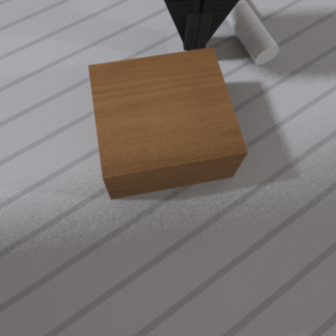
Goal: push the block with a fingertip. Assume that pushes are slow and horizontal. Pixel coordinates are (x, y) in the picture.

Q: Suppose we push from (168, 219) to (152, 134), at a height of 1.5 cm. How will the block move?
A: It slides, and turns clockwise by about 10° (seen from above).
